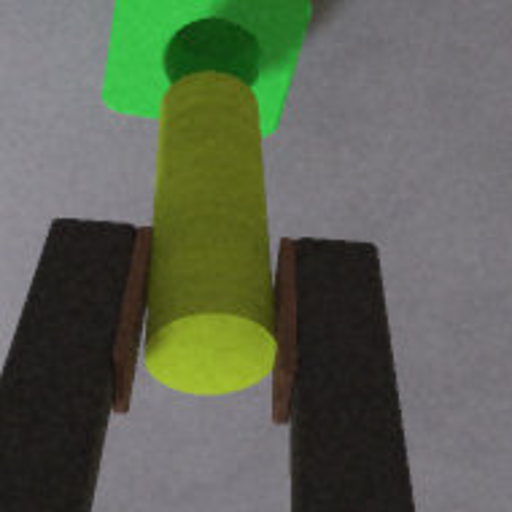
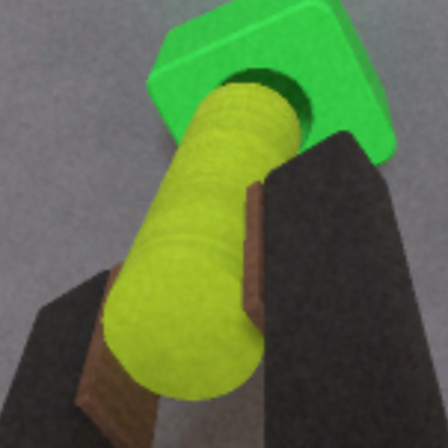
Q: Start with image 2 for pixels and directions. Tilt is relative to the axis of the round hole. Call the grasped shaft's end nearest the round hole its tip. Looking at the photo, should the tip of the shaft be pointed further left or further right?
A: It should be pointed further left.
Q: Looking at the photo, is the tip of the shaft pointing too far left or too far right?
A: It's pointing too far right.
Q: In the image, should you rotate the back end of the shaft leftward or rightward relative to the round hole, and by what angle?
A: Rightward, 4°
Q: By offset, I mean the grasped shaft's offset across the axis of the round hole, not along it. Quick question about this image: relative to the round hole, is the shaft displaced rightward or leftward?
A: It's displaced leftward.
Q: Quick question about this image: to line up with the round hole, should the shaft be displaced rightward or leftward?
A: It should be displaced rightward.
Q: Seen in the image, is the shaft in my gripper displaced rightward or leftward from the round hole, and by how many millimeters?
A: Leftward, 2.0 mm
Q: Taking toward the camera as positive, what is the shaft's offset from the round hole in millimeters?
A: 2.5 mm
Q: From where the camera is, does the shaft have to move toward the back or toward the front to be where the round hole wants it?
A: back
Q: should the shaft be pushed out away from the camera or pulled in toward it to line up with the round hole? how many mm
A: pushed out away from the camera, 2.5 mm
